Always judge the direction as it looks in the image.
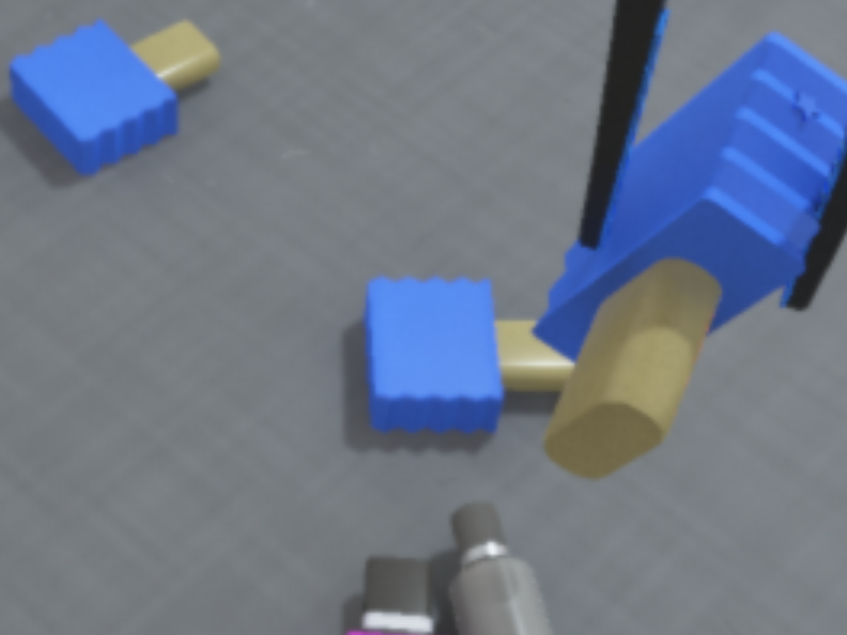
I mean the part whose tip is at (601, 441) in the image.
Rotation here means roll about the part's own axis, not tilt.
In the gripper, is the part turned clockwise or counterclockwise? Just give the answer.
clockwise
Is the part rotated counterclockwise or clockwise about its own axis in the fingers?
clockwise
